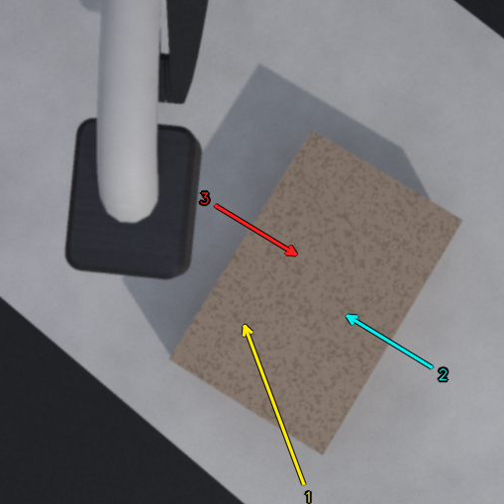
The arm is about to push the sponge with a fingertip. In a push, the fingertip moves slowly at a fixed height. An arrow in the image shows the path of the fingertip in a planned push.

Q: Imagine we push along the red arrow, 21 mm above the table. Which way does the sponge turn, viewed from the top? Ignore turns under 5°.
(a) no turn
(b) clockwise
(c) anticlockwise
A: b
